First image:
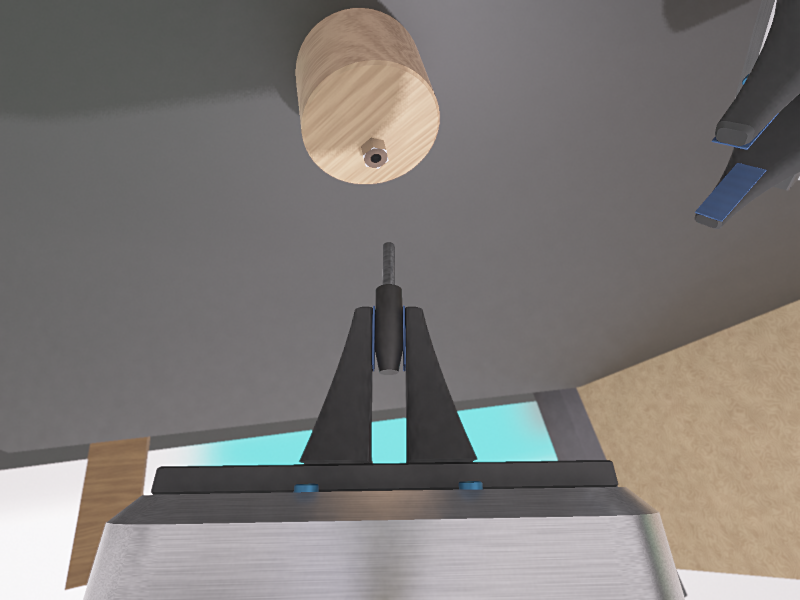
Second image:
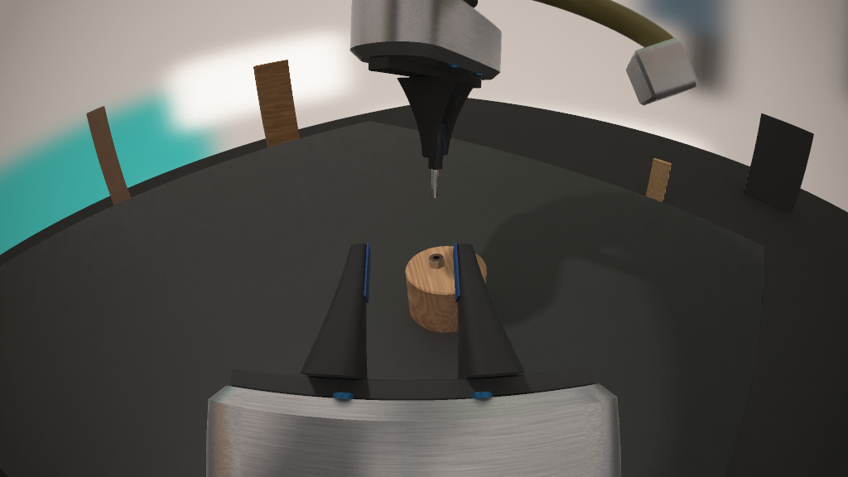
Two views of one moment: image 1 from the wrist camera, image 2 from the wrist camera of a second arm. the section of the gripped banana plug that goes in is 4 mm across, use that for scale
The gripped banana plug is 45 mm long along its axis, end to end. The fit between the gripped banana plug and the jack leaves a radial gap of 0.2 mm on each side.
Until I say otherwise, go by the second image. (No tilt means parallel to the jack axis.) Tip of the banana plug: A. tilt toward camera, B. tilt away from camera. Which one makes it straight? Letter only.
B
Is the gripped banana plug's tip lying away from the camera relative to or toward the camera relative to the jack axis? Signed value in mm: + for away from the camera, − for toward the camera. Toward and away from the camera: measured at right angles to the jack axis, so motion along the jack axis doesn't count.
2.5
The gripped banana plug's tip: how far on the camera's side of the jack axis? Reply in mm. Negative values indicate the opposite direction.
-2.5
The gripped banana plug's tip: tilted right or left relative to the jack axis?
left
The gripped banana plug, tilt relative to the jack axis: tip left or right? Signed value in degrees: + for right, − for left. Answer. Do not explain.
-4.8
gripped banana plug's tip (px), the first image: [388, 244]
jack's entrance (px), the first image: [375, 158]
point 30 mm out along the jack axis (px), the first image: [389, 217]
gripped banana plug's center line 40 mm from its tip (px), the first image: [388, 357]
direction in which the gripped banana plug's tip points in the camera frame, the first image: [-0.01, -0.89, 0.46]
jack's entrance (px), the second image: [436, 257]
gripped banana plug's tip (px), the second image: [433, 198]
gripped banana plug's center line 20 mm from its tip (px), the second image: [435, 164]
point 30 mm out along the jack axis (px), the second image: [434, 215]
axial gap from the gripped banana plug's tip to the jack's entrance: 40.5 mm
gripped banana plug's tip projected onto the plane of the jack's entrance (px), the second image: [436, 255]
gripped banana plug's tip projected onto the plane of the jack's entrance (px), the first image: [370, 161]
